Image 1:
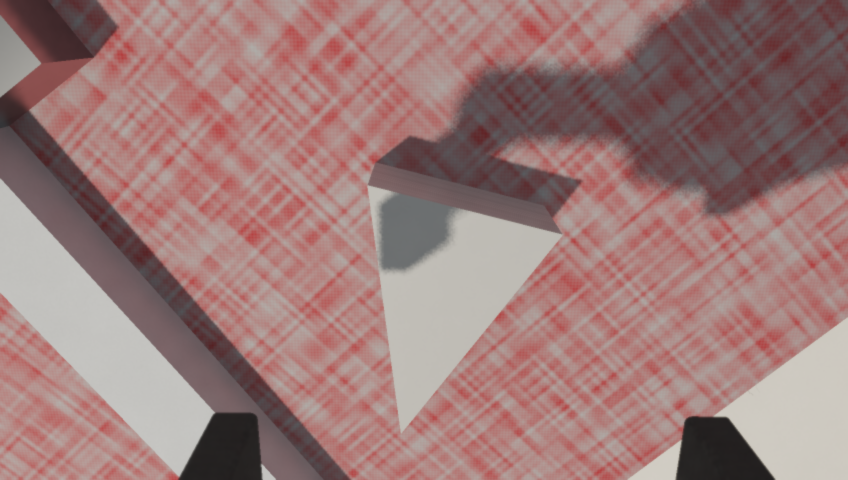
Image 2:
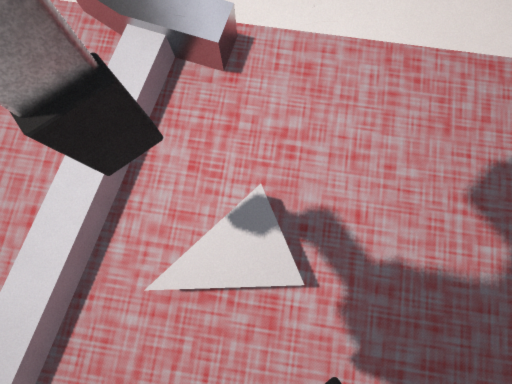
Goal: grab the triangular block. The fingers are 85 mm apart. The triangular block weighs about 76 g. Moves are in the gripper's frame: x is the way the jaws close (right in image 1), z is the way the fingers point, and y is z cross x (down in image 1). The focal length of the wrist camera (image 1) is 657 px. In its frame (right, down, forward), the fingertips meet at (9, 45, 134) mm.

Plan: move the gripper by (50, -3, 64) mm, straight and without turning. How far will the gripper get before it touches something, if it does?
All the way

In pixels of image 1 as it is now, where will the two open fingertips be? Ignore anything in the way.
(480, 313) and (767, 315)

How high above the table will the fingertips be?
48 mm
